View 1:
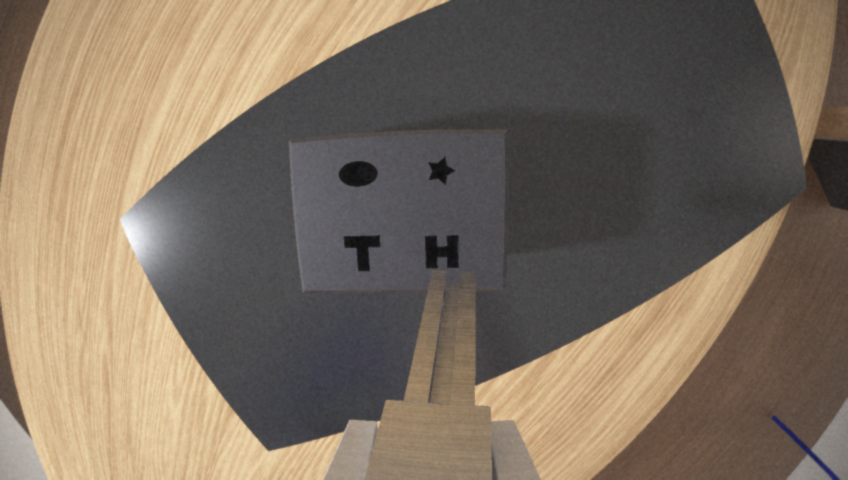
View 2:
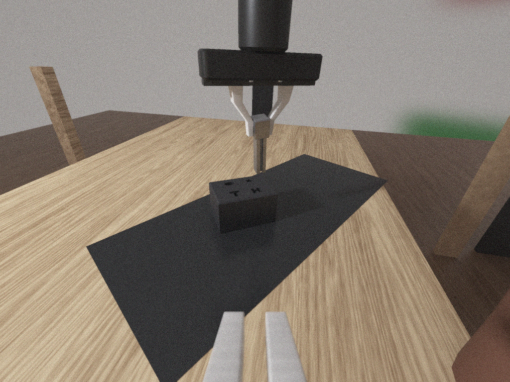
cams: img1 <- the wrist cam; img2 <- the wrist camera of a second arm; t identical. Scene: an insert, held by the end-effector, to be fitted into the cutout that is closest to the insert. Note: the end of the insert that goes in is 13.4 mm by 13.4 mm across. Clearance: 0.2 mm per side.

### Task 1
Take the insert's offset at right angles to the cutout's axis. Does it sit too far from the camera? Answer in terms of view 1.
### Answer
Yes.
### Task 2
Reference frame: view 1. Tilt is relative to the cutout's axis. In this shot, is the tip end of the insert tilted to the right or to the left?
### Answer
It's tilted to the right.
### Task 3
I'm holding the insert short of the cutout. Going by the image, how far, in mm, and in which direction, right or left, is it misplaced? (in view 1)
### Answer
2 mm, right
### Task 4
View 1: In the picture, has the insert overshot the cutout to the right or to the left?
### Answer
It has overshot to the right.
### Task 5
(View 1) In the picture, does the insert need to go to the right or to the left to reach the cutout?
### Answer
It needs to go to the left.
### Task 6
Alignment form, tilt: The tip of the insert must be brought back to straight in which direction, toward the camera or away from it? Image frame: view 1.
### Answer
The tip must be brought back 9° away from the camera.
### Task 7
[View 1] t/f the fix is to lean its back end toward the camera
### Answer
true
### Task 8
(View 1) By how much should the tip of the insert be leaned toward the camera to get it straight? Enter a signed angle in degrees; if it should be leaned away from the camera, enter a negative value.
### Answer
-9°
